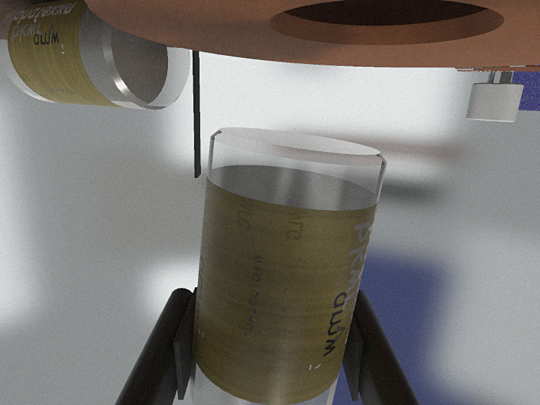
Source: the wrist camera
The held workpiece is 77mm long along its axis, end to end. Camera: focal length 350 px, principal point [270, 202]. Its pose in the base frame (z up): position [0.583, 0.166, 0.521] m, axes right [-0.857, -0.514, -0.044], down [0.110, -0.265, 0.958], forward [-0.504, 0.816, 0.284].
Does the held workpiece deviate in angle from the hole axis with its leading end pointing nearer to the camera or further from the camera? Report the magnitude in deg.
further, 1 deg
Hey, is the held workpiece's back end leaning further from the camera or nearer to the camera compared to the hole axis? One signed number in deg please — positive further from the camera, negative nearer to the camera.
-1
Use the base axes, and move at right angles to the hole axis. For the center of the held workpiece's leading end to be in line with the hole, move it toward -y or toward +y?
-y
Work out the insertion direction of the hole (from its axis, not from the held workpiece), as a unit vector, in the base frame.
[0.00, 0.00, -1.00]
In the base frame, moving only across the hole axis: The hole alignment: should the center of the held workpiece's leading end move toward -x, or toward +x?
-x
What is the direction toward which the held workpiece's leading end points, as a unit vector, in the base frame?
[-0.08, -0.04, -1.00]
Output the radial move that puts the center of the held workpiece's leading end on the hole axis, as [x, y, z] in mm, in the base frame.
[-13.8, -8.7, 0.0]
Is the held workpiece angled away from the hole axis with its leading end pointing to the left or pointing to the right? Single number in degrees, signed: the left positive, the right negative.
-5
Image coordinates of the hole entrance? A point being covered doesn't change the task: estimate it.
[376, 28]
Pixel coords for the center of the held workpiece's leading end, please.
[299, 139]
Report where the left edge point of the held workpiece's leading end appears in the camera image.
[223, 127]
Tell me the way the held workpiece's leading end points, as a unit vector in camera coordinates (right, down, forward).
[0.13, -0.95, -0.27]
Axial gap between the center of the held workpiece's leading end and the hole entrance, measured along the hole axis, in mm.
26.2 mm
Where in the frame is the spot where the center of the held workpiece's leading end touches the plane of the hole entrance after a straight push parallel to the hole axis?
[306, 25]
